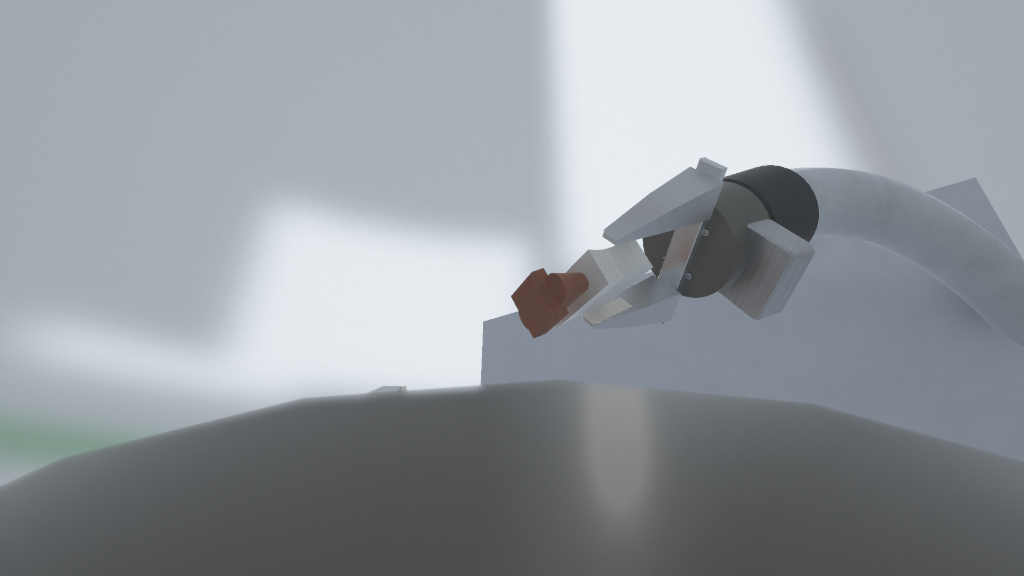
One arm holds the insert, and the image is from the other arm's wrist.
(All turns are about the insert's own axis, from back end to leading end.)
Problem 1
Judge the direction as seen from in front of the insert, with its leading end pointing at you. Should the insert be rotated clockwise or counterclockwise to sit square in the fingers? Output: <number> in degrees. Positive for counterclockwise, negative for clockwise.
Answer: +28
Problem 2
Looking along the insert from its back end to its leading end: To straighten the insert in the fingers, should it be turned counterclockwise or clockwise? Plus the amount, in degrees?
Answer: clockwise, 28°
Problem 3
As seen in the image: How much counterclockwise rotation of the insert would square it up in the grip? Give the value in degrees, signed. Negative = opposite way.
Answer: +28
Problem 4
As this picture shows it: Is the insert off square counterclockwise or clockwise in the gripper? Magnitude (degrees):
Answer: clockwise, 28°
